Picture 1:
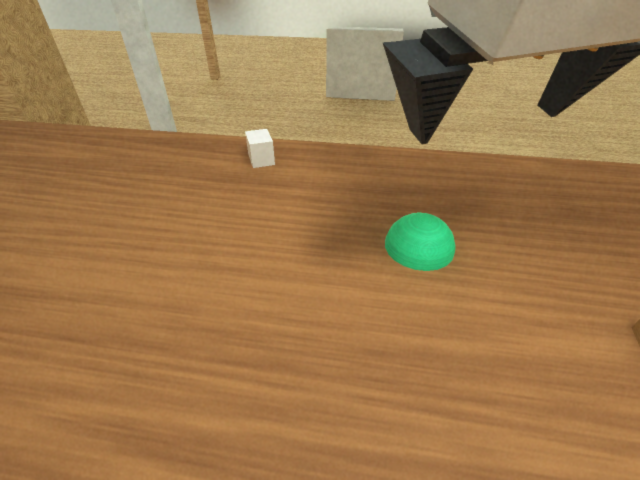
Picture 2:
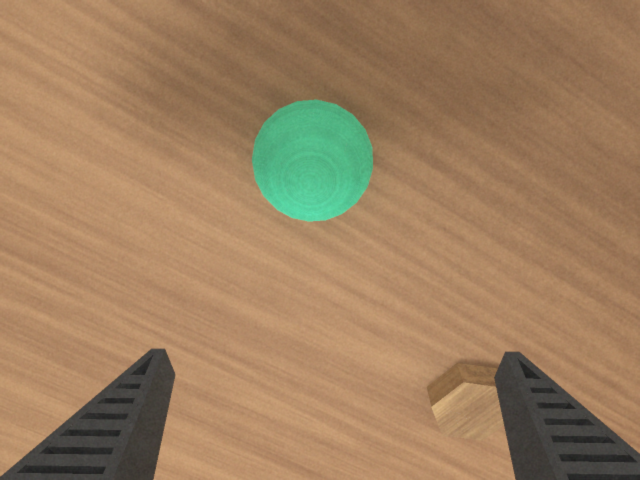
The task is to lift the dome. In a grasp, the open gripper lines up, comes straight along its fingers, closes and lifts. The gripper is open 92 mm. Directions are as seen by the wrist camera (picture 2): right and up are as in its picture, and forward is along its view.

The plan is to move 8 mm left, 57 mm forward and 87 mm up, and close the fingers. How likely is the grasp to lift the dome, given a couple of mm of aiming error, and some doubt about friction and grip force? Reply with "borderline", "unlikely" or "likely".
unlikely

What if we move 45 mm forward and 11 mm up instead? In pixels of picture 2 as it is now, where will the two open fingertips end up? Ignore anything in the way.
[207, 303] and [453, 304]

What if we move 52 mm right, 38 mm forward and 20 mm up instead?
[347, 278] and [606, 279]

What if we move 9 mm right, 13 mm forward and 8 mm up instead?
[213, 324] and [513, 326]
